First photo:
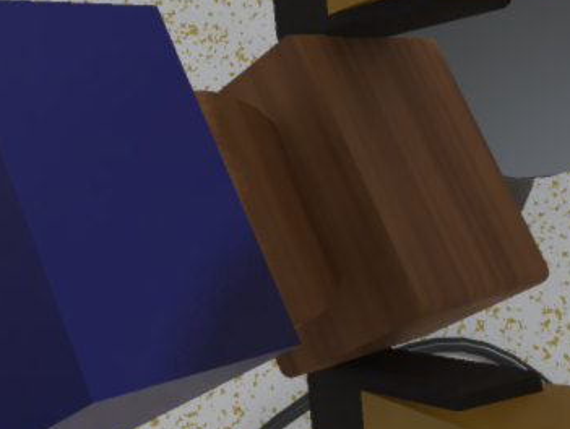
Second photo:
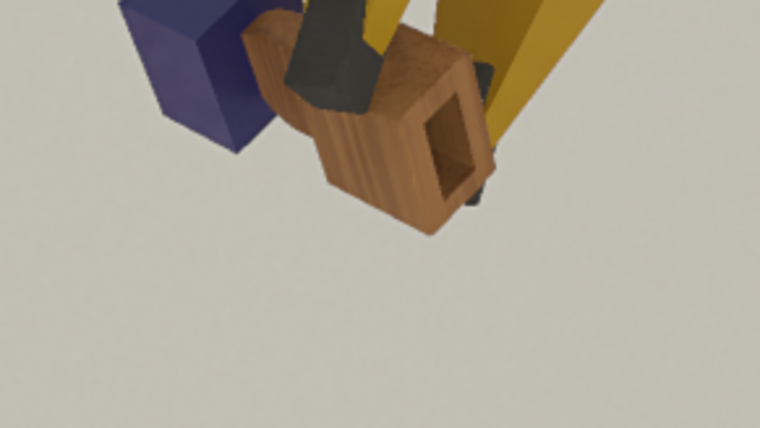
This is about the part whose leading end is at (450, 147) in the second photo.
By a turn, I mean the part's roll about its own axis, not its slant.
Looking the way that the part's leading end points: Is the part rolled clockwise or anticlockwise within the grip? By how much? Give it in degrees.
24° anticlockwise
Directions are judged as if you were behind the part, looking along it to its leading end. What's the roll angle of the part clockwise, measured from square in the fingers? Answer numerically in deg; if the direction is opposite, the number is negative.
-24
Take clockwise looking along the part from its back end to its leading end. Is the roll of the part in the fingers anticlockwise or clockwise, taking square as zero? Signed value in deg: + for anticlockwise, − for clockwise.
+24
